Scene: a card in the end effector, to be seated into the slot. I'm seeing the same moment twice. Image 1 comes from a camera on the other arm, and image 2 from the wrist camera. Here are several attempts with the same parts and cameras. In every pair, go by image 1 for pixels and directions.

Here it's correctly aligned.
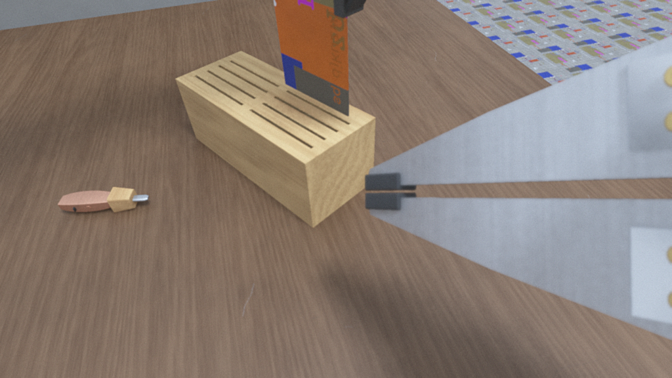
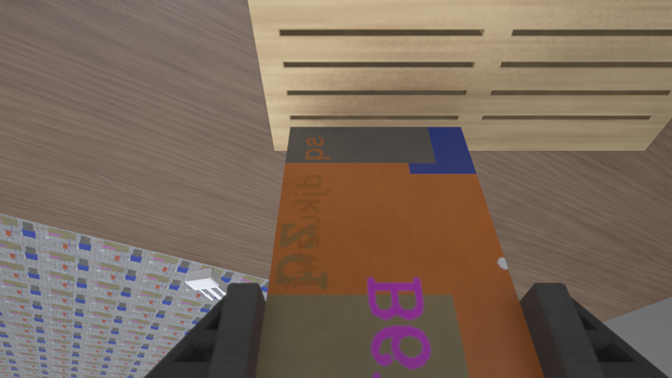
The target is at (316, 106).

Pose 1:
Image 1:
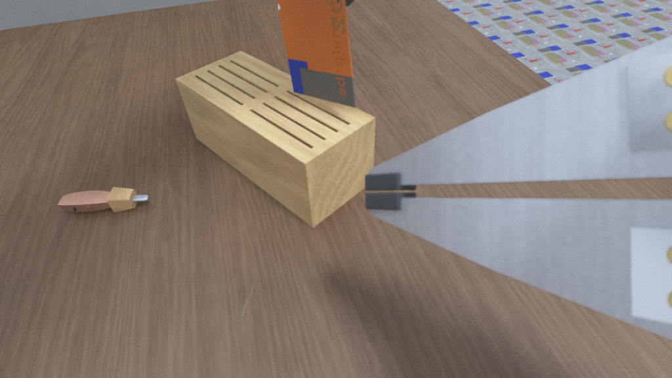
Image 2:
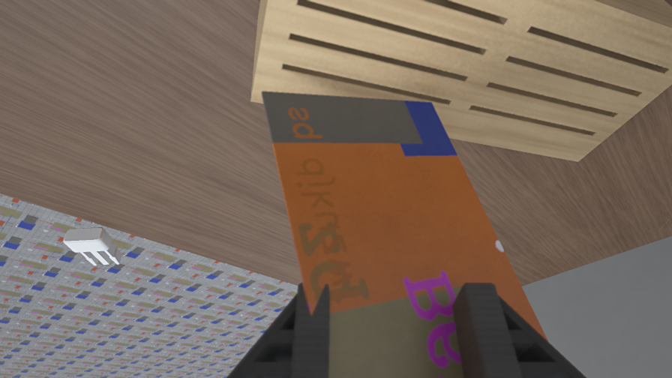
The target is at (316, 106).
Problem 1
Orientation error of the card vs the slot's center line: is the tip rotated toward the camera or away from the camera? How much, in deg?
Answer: Toward, 13°

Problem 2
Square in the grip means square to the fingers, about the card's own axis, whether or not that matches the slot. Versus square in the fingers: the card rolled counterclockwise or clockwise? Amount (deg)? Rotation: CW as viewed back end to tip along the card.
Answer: Clockwise, 21°

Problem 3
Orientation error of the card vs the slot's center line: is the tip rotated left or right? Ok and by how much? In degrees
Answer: Right, 4°

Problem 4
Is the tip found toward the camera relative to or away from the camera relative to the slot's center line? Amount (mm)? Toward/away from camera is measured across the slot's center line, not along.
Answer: Toward, 5.1 mm
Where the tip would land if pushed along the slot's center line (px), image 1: (323, 110)
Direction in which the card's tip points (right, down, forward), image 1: [0.12, 0.84, 0.52]

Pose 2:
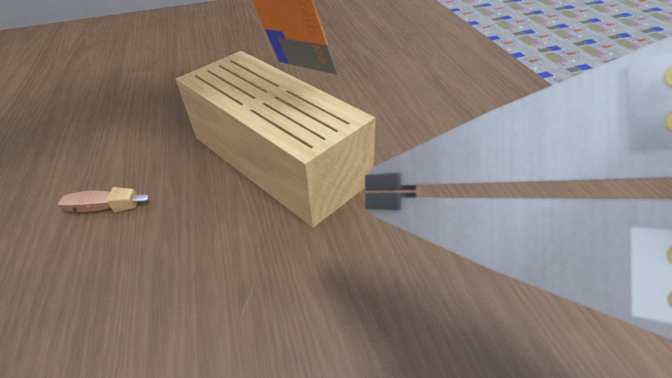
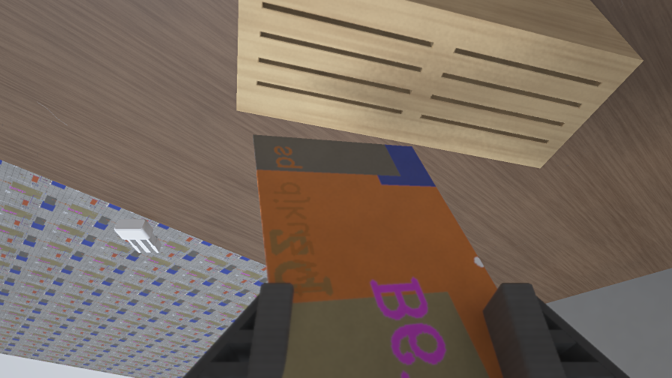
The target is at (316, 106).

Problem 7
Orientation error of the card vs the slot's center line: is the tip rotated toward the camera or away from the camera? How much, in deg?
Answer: Toward, 4°

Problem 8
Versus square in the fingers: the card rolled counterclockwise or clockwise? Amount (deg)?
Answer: Clockwise, 15°

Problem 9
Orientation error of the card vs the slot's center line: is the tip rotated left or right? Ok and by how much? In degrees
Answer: Right, 15°
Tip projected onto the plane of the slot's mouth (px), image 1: (310, 106)
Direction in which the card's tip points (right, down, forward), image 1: [0.31, 0.71, 0.64]

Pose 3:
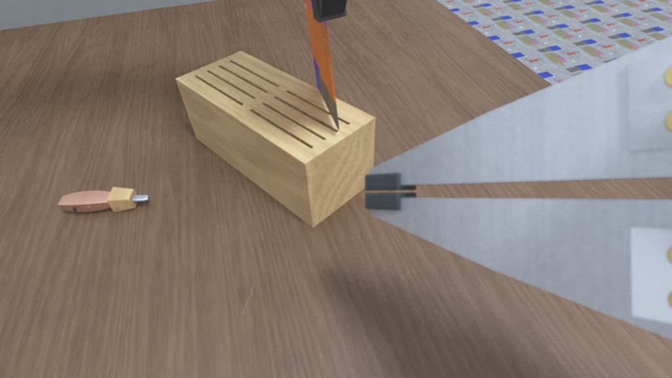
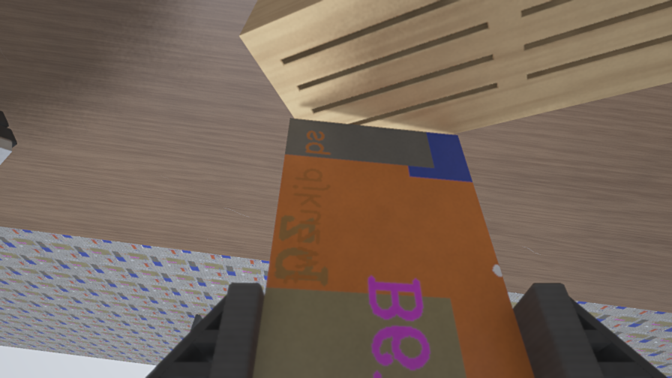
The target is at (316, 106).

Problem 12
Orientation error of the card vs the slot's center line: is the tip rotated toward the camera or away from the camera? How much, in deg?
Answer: Toward, 5°

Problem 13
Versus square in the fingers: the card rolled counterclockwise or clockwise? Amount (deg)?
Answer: Clockwise, 7°

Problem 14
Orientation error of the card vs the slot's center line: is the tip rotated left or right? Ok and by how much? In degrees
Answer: Right, 4°

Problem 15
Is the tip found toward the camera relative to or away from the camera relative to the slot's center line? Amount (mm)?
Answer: Toward, 6.7 mm
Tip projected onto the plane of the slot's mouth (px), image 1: (327, 111)
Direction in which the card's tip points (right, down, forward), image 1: [0.11, 0.76, 0.64]

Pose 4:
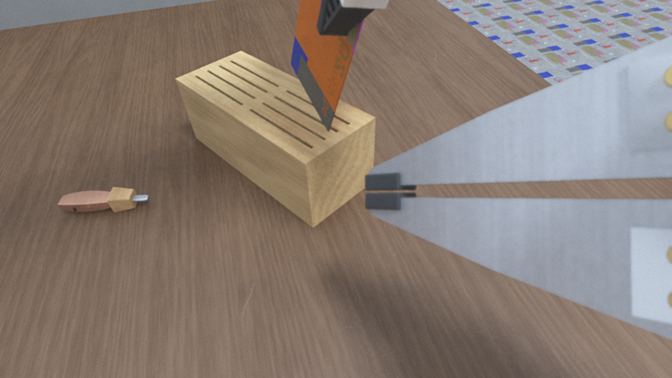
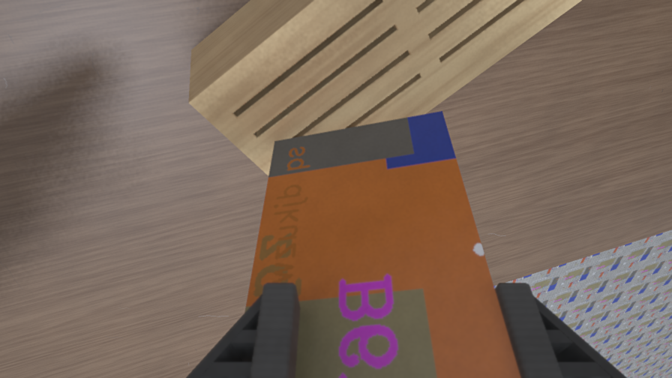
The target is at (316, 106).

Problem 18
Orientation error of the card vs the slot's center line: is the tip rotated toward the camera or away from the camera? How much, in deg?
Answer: Away, 15°

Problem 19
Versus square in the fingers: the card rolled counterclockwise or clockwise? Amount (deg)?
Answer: Counterclockwise, 13°

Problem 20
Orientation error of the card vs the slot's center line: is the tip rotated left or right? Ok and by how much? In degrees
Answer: Left, 13°

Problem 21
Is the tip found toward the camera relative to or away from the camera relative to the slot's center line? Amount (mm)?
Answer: Toward, 3.0 mm
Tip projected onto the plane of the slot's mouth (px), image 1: (310, 109)
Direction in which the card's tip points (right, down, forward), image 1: [-0.21, 0.51, 0.83]

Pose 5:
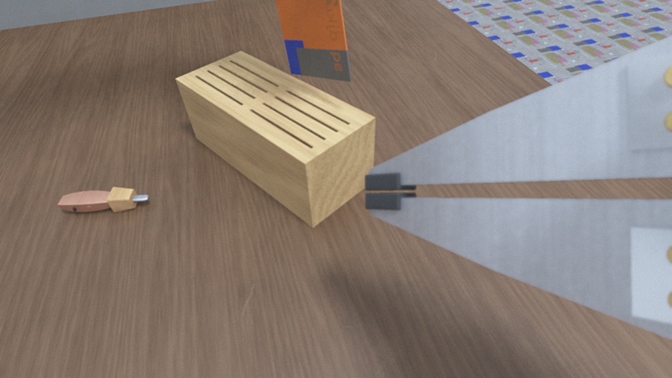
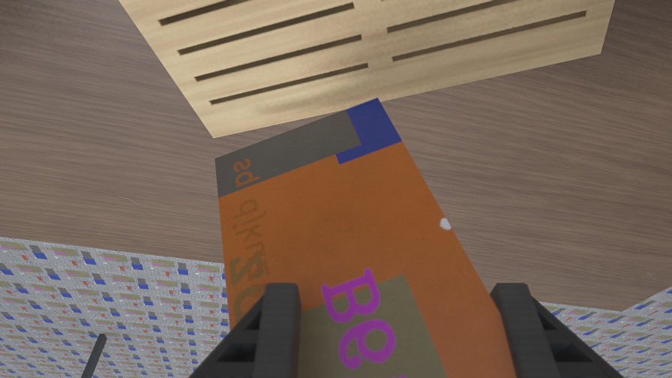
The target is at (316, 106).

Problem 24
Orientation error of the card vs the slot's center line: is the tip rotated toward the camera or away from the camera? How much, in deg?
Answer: Toward, 15°

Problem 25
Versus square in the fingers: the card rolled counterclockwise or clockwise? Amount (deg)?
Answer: Counterclockwise, 13°

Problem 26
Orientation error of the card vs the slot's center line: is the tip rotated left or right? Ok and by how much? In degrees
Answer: Right, 6°

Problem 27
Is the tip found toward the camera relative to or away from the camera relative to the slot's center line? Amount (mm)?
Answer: Away, 6.2 mm
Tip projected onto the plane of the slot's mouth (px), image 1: (320, 100)
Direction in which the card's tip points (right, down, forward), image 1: [0.15, 0.85, 0.50]
